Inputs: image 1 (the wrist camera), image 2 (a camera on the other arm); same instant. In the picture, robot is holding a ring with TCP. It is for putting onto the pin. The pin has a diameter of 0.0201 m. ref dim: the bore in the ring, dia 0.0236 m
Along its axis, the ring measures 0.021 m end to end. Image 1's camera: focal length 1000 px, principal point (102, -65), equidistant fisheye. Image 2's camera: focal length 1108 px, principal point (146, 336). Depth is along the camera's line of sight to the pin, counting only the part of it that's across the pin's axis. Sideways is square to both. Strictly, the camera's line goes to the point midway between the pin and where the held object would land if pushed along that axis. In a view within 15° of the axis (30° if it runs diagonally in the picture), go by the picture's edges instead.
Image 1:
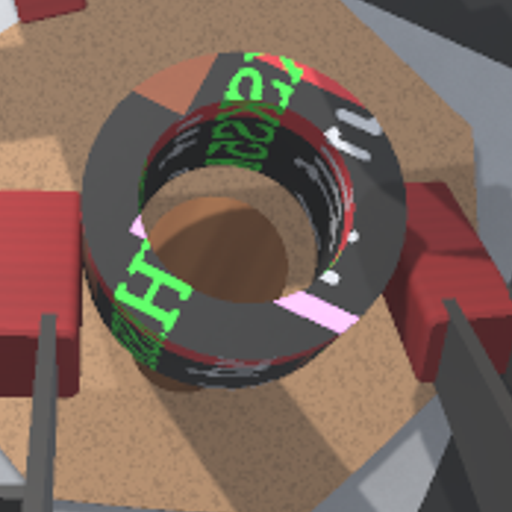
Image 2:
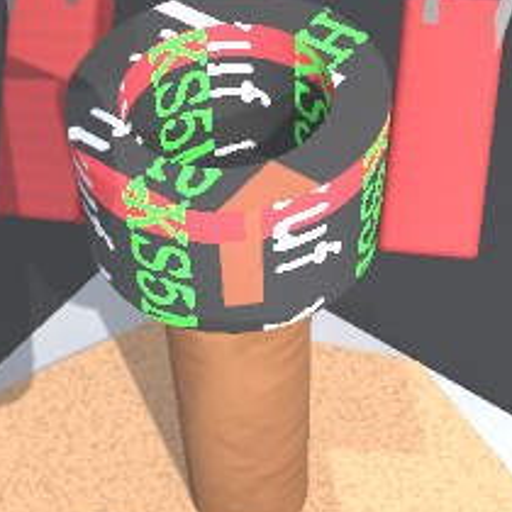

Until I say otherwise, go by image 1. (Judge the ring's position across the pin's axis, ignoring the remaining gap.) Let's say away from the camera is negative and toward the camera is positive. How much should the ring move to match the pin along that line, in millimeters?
-1.1 mm

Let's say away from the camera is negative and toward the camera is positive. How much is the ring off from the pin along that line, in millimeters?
+1.1 mm
